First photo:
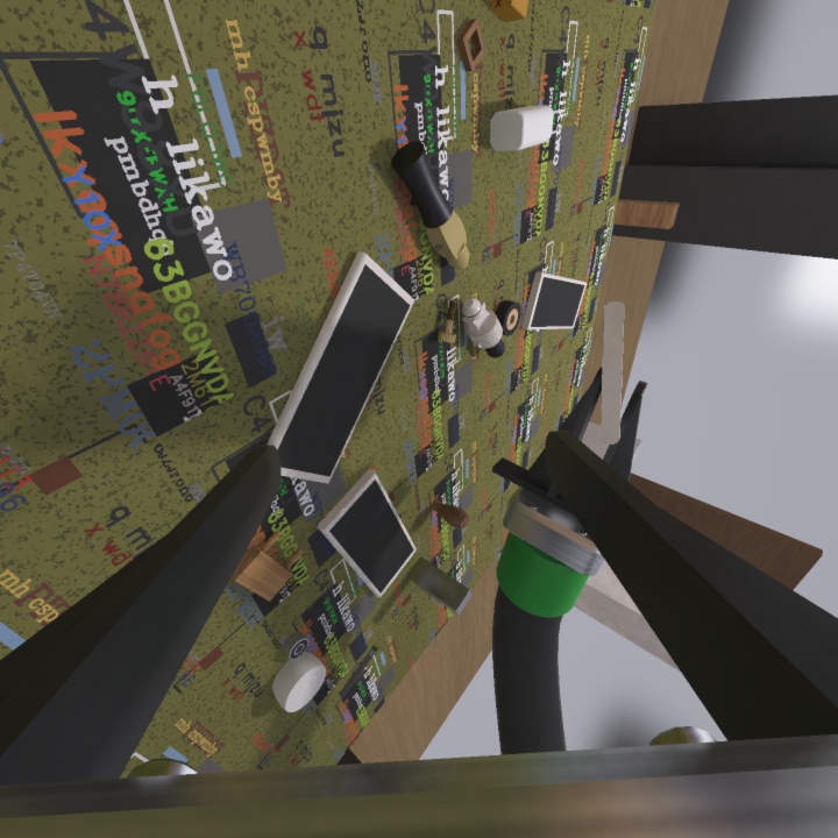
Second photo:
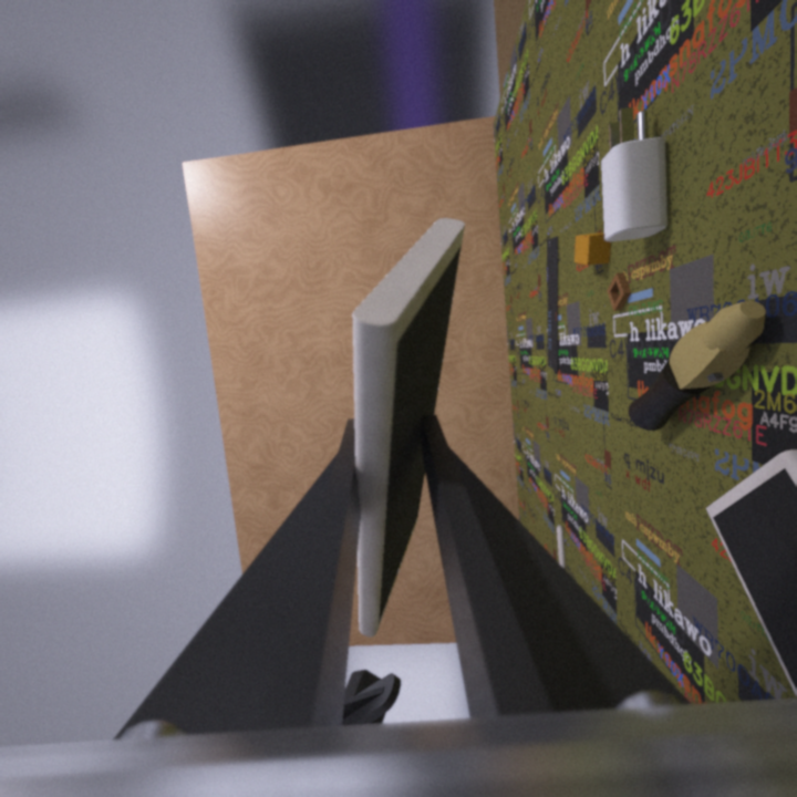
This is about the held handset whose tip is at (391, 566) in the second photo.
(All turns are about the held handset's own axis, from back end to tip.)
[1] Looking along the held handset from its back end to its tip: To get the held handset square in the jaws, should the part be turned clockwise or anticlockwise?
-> anticlockwise
